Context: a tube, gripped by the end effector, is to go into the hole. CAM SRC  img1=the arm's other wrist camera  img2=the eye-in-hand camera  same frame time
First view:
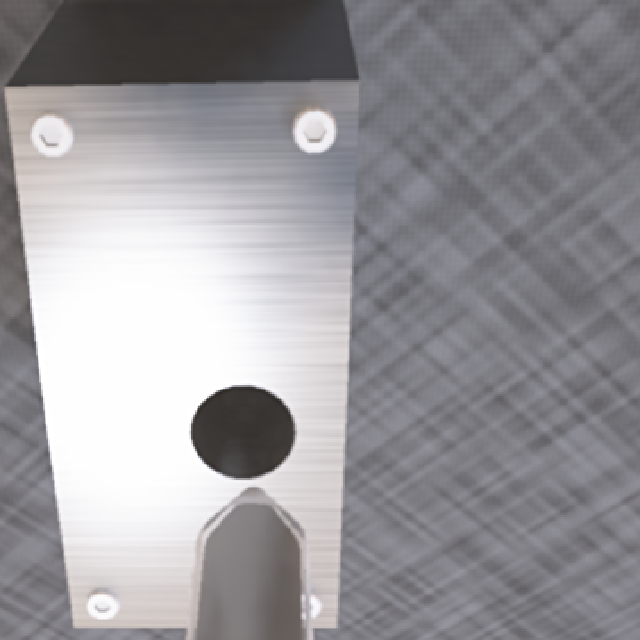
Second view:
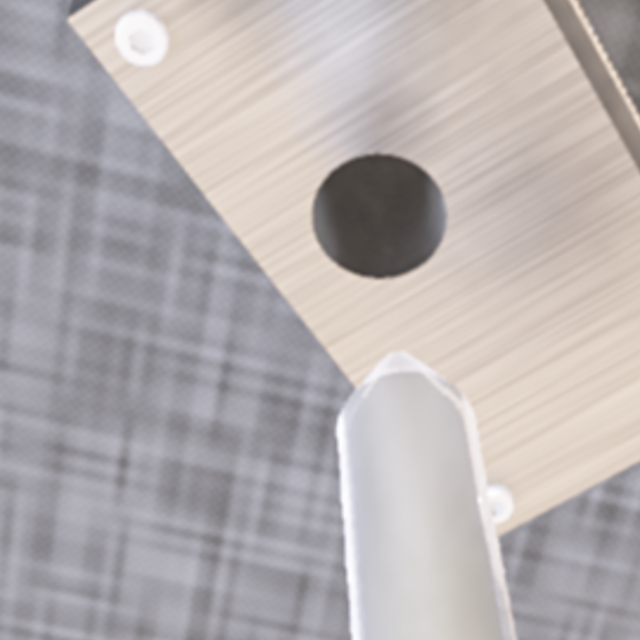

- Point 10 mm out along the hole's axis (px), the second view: (385, 257)
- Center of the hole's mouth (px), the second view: (379, 218)
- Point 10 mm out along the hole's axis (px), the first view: (240, 466)
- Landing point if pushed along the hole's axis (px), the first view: (256, 407)
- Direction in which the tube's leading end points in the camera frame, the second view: [-0.16, -0.65, 0.74]

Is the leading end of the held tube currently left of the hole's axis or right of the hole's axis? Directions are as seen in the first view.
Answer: Right

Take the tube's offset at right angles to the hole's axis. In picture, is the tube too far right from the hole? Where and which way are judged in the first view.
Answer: Yes
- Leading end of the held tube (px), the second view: (398, 365)
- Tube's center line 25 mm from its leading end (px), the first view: (250, 611)
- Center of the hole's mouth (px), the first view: (242, 433)
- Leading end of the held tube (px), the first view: (253, 497)
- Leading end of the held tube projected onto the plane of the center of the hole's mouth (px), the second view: (384, 254)

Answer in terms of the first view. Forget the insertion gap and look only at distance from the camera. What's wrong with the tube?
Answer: Too close to the camera.

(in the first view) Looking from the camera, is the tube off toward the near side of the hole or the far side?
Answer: Near side
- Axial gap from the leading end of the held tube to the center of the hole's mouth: 26 mm
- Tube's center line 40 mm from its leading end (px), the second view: (428, 595)
